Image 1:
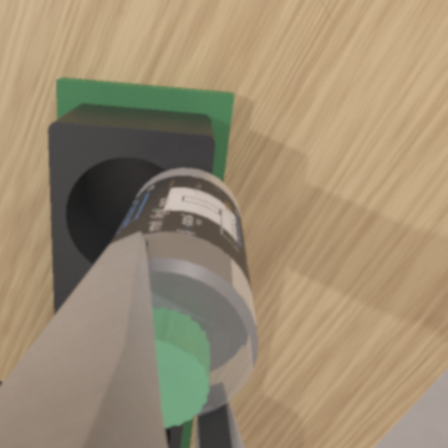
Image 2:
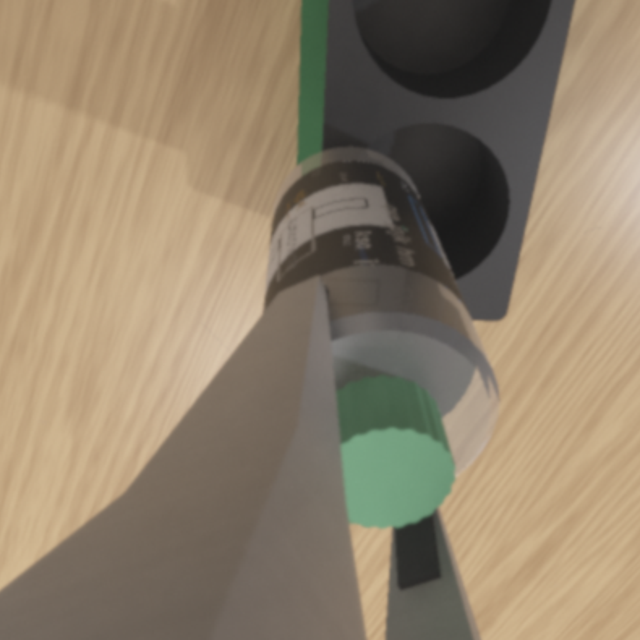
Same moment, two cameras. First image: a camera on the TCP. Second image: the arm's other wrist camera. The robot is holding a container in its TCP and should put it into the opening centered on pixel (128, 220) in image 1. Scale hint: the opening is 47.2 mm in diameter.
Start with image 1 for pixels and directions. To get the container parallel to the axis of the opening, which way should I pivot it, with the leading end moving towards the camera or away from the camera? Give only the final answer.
towards
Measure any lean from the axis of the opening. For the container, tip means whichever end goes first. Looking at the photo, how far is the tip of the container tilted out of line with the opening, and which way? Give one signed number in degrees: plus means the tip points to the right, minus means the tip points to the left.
3°
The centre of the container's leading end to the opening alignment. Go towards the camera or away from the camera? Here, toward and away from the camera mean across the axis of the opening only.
away
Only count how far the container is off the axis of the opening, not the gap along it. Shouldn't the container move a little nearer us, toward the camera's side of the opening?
No
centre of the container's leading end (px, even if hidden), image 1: (185, 221)
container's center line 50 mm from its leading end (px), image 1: (175, 278)
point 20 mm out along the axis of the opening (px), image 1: (121, 241)
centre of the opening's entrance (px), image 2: (424, 211)
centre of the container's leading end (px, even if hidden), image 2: (347, 218)
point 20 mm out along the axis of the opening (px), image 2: (433, 238)
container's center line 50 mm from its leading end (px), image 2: (361, 312)
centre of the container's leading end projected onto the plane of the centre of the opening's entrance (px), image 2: (347, 215)
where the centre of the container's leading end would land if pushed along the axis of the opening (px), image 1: (186, 219)
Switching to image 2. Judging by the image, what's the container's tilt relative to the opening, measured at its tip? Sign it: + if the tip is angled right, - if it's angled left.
-2°
